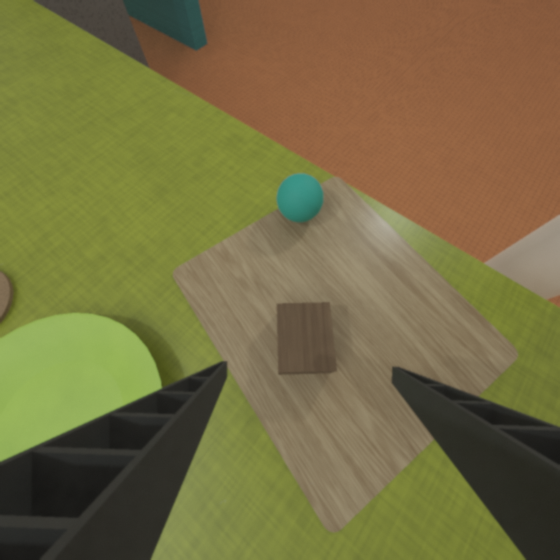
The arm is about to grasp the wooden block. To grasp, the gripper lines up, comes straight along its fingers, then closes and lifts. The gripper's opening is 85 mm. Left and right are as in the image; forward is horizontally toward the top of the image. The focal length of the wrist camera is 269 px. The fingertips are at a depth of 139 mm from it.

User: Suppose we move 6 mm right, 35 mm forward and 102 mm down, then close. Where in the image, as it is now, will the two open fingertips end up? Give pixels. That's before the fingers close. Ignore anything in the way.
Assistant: (256, 338) and (349, 341)

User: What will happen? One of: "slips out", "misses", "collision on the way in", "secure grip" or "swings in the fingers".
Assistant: secure grip

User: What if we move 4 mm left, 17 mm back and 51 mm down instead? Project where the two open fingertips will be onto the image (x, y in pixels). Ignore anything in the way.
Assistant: (233, 402) and (360, 406)

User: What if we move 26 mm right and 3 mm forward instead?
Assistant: (277, 363) and (440, 368)
